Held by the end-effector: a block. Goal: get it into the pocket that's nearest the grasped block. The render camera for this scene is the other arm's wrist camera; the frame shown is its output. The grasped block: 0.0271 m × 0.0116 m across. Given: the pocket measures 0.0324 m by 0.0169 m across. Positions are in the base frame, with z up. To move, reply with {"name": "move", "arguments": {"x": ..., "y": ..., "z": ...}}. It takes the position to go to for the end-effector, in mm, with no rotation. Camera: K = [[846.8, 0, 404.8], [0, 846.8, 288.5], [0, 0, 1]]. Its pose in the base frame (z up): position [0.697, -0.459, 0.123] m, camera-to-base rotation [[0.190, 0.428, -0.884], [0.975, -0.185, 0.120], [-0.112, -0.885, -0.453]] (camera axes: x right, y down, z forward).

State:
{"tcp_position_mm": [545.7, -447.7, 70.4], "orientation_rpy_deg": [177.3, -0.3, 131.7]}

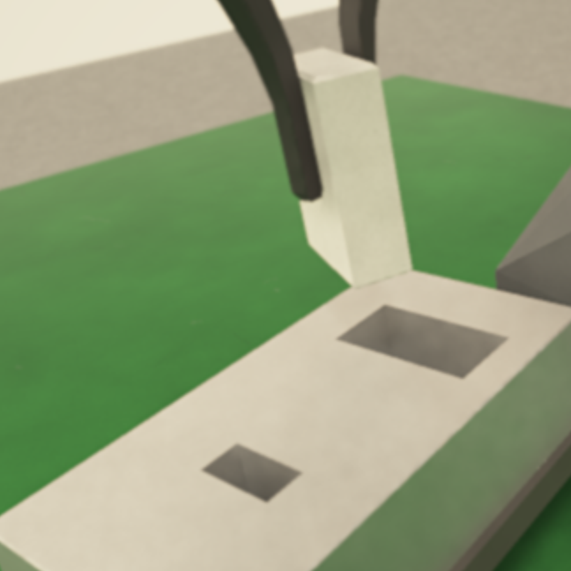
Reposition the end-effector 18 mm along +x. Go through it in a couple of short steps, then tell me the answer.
Now at [545.7, -447.7, 70.4]
Move by [18.0, 0.0, 0.0]
x: 545.7 + 18.0 = 563.7
y: -447.7 + 0.0 = -447.7
z: 70.4 + 0.0 = 70.4
Answer: {"name": "move", "arguments": {"x": 563.7, "y": -447.7, "z": 70.4}}
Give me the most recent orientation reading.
[177.3, -0.3, 131.7]
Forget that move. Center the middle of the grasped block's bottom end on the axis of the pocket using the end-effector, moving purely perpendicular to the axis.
{"name": "move", "arguments": {"x": 549.2, "y": -437.8, "z": 70.4}}
